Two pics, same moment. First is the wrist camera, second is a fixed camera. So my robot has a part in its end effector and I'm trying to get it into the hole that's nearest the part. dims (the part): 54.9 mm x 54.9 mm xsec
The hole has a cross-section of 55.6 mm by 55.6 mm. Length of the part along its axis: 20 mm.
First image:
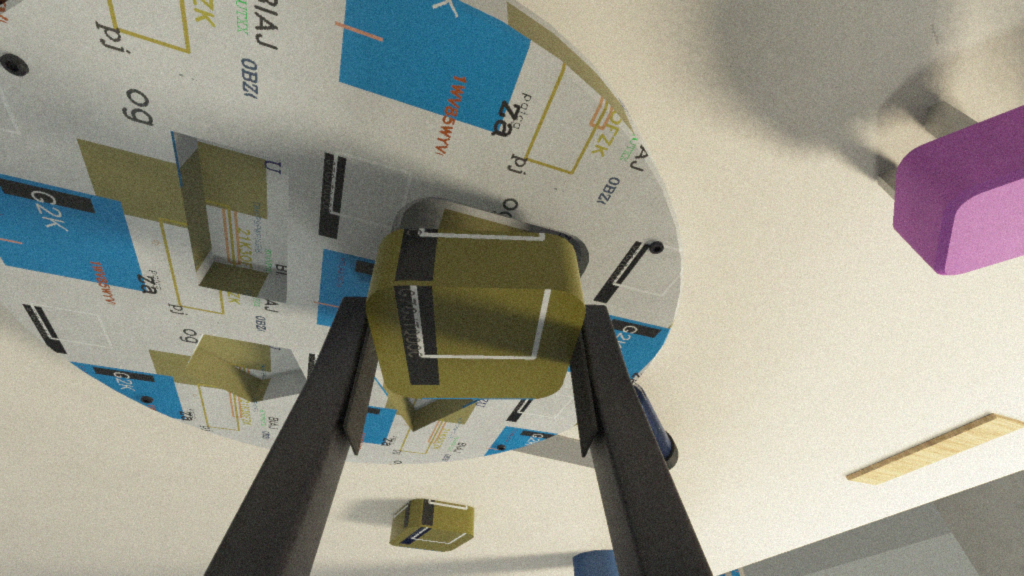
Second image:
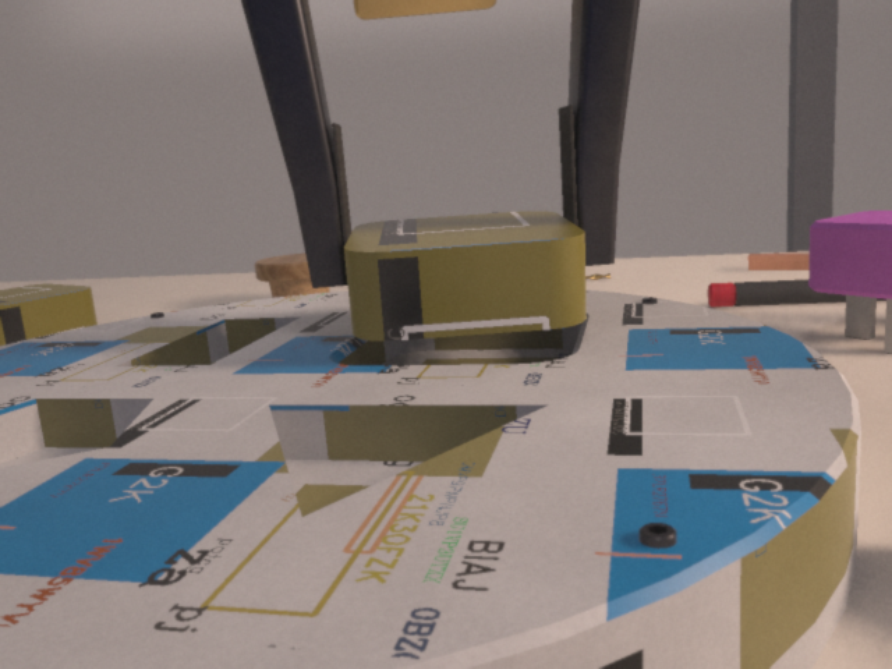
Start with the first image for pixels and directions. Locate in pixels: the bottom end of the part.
(477, 297)
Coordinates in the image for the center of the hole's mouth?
(477, 286)
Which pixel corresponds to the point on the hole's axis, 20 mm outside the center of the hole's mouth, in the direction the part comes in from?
(475, 336)
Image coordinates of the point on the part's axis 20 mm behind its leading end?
(476, 352)
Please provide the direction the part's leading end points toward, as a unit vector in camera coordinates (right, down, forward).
[-0.03, -0.75, 0.66]
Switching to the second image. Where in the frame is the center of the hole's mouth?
(466, 333)
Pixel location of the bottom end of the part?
(464, 307)
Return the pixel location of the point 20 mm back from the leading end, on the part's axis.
(460, 229)
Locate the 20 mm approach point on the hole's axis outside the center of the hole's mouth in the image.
(461, 255)
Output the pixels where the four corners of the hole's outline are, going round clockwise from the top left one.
(324, 364), (394, 314), (584, 308), (566, 361)
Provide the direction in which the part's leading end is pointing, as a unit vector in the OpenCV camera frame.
[0.06, 0.96, 0.26]
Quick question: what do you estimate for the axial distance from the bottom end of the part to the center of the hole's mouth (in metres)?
0.007 m
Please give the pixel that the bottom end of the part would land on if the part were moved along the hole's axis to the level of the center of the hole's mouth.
(466, 332)
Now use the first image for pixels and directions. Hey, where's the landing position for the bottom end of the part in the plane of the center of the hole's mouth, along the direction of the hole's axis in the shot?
(477, 282)
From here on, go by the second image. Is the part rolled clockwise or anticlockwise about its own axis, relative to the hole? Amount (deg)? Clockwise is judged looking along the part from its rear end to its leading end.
Anticlockwise, 15.6°
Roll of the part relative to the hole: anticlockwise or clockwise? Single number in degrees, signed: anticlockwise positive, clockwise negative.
15.6
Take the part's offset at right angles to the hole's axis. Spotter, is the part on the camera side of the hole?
No
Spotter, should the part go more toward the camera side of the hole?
Yes
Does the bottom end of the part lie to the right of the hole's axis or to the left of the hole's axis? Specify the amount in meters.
0.000 m
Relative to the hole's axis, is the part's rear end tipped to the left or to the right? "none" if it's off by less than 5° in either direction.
none
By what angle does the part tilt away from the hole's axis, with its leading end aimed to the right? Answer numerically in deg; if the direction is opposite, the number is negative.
-0.7
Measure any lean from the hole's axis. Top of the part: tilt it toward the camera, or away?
Away
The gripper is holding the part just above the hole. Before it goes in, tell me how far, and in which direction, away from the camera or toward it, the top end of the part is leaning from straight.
2.4 degrees, toward the camera
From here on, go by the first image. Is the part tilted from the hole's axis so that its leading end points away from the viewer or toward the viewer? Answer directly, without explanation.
Toward
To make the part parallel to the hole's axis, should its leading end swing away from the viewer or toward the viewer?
Away
